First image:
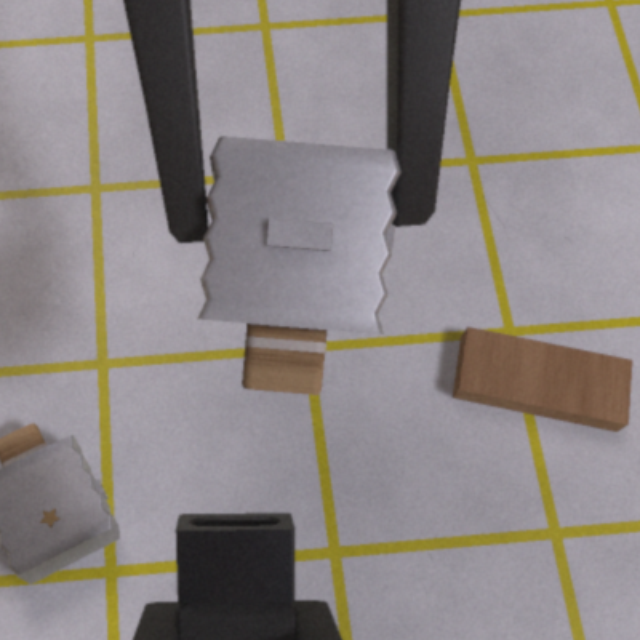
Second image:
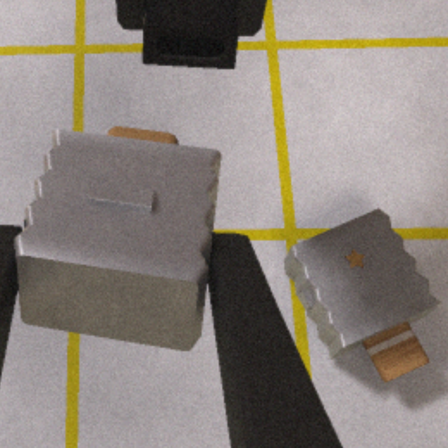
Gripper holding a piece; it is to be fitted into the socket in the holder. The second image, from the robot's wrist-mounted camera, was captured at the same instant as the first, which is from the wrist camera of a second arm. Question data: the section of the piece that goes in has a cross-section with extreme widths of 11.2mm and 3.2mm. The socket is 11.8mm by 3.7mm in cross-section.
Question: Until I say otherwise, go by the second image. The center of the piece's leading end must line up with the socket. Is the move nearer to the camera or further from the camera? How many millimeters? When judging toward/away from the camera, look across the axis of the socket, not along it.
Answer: 6 mm nearer
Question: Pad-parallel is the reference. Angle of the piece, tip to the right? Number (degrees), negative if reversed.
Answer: 9
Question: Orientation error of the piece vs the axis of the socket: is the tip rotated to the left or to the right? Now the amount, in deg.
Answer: 6° right
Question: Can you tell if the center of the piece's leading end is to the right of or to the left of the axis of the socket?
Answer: left
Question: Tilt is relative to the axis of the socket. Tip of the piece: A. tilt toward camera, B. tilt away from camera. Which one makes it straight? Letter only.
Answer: B
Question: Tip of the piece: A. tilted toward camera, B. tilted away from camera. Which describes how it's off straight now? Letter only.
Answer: A
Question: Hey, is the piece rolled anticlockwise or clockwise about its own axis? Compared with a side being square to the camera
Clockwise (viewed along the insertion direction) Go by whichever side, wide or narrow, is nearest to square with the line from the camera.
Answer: anticlockwise
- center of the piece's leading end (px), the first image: (281, 391)
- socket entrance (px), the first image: (235, 521)
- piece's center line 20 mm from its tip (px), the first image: (294, 246)
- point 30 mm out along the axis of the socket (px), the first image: (231, 298)
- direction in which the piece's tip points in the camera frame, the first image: [-0.08, 0.99, 0.11]
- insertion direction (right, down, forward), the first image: [0.02, 0.99, 0.15]
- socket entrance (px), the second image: (189, 47)
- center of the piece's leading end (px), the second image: (143, 136)
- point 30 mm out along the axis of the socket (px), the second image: (188, 164)
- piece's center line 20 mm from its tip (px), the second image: (122, 231)
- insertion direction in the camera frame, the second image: [0.11, -0.53, 0.84]
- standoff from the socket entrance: 17 mm
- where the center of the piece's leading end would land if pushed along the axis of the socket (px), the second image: (148, 75)
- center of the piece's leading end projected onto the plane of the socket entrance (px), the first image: (281, 508)
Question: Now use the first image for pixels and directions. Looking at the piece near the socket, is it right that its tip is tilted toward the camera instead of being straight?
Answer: Yes
